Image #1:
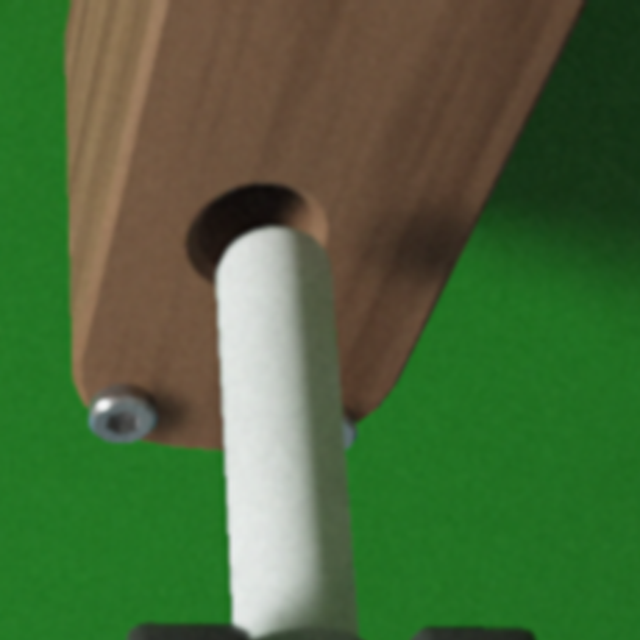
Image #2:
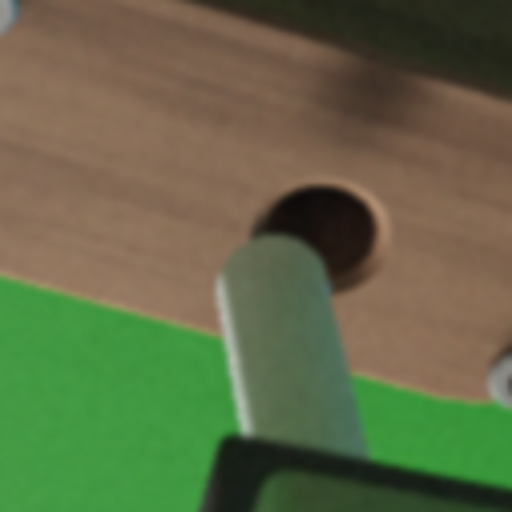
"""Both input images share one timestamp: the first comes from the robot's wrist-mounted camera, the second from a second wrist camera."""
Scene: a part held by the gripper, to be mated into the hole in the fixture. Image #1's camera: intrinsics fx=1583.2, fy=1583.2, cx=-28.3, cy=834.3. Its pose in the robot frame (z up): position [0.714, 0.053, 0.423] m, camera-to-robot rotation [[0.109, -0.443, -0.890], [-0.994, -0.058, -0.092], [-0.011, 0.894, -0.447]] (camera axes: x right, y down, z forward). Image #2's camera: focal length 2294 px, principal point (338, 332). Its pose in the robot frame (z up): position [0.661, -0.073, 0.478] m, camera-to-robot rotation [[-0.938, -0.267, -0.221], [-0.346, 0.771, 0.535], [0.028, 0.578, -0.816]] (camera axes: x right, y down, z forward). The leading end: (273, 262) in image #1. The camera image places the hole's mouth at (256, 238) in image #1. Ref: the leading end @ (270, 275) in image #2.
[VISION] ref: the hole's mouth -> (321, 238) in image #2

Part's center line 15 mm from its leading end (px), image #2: (295, 394)

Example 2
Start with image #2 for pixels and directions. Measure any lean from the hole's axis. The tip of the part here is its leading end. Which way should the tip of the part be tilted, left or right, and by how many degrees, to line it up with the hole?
Right, 7 degrees

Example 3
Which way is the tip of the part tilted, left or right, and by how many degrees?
Left, 7 degrees

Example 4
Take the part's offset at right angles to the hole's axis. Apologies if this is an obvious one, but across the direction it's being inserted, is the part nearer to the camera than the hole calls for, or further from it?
nearer

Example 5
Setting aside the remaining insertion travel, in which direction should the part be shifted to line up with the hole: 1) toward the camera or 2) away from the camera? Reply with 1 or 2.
2
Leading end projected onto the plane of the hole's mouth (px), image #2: (269, 227)
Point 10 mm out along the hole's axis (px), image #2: (323, 308)
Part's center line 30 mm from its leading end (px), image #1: (295, 613)
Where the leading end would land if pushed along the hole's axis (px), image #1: (266, 196)
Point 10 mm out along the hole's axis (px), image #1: (265, 331)
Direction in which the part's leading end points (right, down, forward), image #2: [-0.15, -0.60, 0.79]
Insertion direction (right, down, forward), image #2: [-0.03, -0.58, 0.82]
